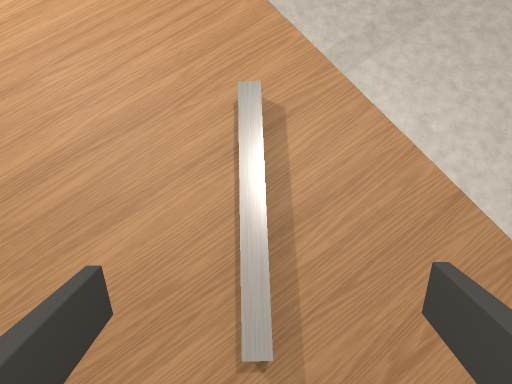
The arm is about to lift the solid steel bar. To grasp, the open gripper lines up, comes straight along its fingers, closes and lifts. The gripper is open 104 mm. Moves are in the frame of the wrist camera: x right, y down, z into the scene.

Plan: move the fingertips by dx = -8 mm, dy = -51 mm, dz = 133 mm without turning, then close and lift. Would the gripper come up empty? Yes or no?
No

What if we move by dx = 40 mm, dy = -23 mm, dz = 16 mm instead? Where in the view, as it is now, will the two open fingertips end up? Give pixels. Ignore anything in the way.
(232, 217) and (503, 213)
